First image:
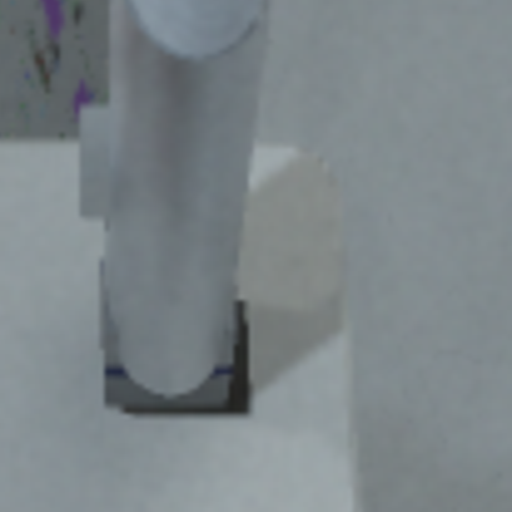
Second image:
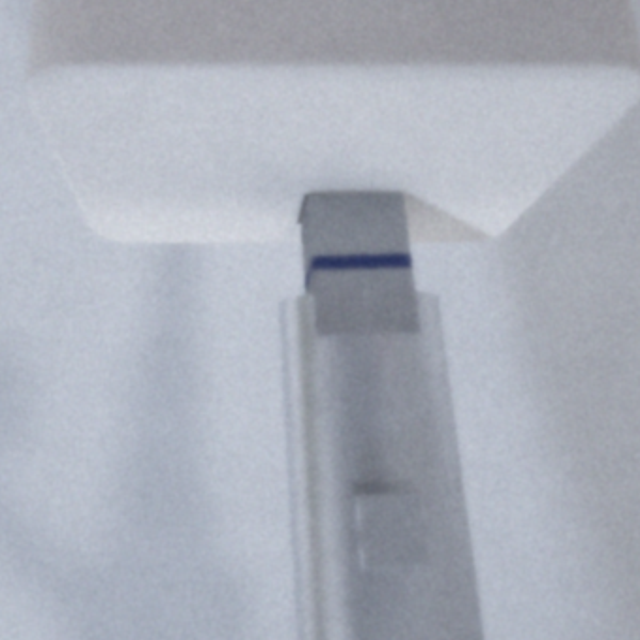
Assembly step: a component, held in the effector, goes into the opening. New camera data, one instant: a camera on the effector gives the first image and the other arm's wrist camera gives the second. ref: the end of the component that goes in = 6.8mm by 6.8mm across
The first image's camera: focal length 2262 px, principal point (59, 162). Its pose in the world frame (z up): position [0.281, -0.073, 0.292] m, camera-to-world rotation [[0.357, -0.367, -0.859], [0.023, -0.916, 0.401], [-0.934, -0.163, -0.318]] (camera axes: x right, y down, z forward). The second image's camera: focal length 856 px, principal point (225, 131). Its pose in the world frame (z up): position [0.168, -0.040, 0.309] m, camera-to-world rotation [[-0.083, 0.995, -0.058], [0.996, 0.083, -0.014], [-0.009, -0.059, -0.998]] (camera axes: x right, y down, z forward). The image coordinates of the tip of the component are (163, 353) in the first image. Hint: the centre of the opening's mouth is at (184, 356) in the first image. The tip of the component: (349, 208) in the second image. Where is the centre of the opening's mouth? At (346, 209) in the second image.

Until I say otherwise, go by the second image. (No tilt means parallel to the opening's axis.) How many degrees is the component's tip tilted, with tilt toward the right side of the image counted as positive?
-2°
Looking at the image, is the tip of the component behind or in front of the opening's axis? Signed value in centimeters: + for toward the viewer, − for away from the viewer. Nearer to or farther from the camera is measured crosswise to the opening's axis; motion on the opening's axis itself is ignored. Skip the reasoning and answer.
+0.1
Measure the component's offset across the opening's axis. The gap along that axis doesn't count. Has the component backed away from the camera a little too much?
No
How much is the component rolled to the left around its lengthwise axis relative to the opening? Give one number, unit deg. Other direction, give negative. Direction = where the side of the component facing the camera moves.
0
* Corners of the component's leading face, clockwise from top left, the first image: (102, 300), (221, 300), (226, 408), (103, 409)
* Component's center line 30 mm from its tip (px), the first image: (184, 73)
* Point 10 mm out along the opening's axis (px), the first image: (197, 281)
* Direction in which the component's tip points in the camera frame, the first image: [0.01, 0.50, 0.87]
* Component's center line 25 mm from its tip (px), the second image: (385, 584)
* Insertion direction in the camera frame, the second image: [0.00, -0.92, 0.40]
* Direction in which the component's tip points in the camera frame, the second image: [-0.03, -0.91, 0.42]
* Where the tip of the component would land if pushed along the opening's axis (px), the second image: (349, 204)
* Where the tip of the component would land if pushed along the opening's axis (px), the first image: (163, 356)
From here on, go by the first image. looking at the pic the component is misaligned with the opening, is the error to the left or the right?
to the left
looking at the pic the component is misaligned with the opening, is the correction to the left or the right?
to the right
